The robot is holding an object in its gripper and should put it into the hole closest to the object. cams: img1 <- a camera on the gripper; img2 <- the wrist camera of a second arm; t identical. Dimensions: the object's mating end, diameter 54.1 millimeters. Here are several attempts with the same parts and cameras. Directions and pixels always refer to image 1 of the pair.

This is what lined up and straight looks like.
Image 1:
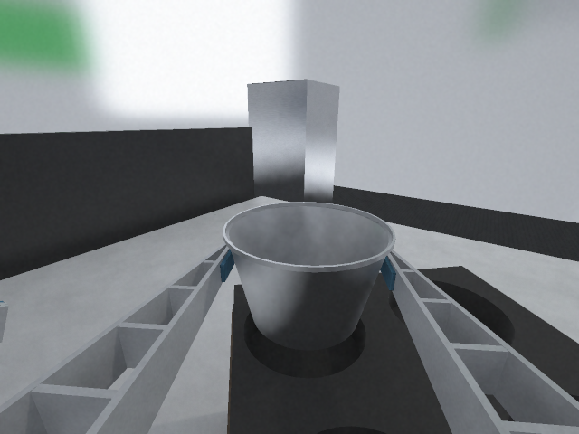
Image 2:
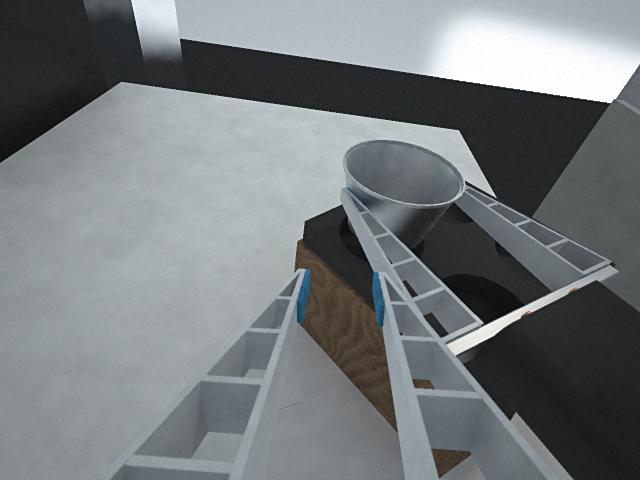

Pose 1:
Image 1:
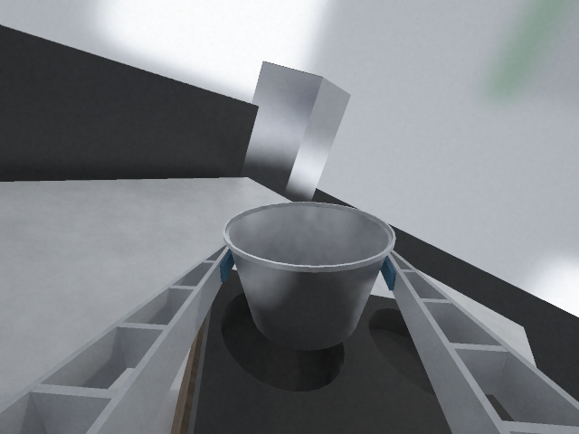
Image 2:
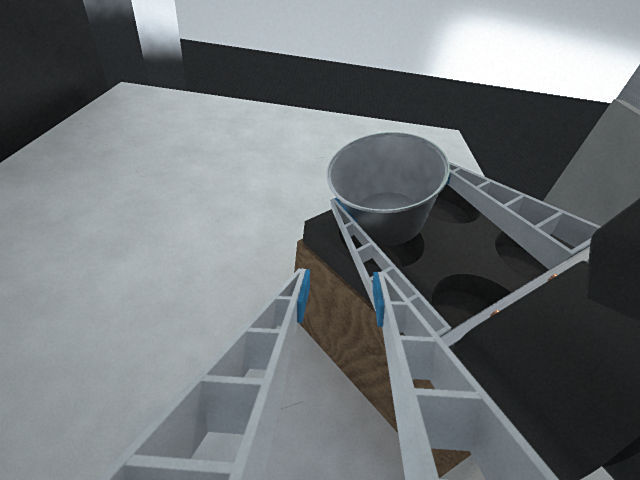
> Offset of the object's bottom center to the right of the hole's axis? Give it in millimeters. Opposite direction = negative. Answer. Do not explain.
5
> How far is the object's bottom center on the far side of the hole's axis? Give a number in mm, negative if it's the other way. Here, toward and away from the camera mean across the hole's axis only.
9
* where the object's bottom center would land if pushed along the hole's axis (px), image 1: (298, 323)
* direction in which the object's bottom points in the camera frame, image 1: [-0.01, 0.94, 0.34]

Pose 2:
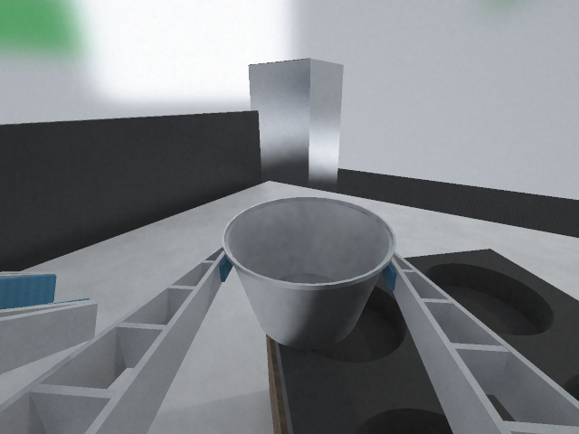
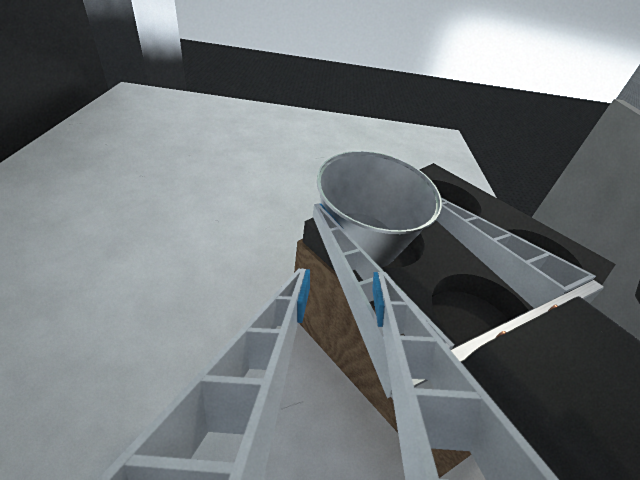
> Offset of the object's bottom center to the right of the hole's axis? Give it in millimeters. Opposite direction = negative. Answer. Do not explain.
-20
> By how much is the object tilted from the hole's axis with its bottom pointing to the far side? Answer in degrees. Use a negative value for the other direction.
4.2
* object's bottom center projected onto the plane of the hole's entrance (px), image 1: (306, 311)
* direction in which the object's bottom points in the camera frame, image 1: [0.02, 0.89, 0.46]
